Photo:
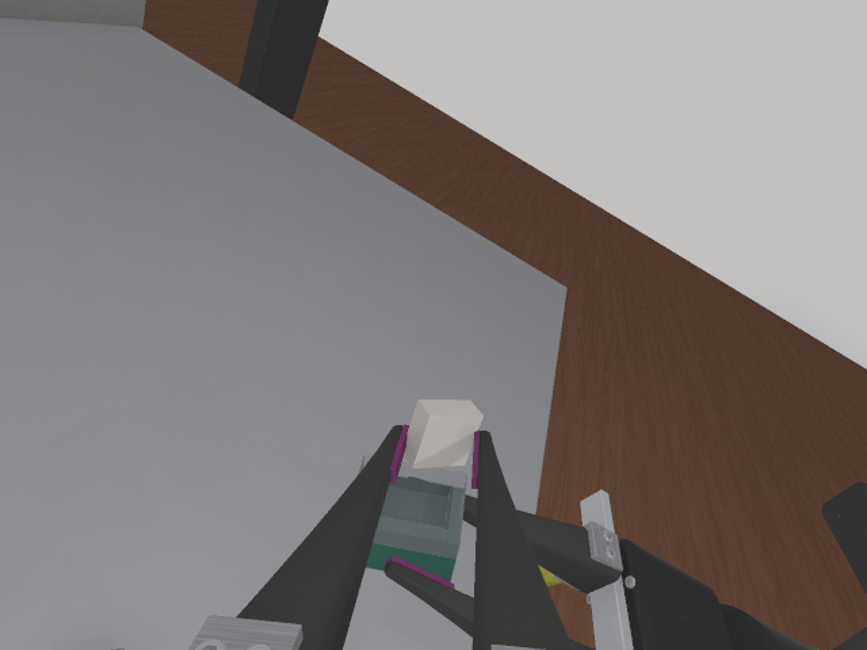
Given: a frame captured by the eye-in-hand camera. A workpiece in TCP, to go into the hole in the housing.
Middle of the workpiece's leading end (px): [433, 458]
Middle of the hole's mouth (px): [408, 496]
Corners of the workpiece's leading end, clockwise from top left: [401, 450], [452, 448], [464, 465], [412, 468]
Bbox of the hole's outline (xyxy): [363, 469, 451, 526]
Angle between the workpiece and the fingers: 89°
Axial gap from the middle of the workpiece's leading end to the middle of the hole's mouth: 13.4 mm
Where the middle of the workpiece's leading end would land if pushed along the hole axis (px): [429, 480]
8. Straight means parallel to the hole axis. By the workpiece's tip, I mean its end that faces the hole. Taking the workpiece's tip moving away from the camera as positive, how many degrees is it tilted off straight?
-18°
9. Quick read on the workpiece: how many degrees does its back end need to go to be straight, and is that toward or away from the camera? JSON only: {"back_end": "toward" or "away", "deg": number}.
{"back_end": "toward", "deg": 18}
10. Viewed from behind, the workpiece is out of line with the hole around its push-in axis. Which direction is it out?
Counterclockwise
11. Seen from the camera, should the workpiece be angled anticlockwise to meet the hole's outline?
No
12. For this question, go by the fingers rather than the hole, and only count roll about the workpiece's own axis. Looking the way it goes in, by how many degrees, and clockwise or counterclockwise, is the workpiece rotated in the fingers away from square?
It's rotated 32° counterclockwise away from square.
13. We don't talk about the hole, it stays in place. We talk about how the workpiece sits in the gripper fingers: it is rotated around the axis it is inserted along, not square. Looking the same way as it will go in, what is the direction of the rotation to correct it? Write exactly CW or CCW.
CW
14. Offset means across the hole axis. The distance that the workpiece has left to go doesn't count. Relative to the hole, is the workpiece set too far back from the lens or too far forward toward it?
Too far back from the lens, 7.9 mm.
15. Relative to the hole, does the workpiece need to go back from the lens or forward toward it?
Forward toward the lens, 7.9 mm.
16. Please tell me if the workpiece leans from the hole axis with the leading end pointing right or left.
Left
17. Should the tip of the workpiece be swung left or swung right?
It should be swung right.
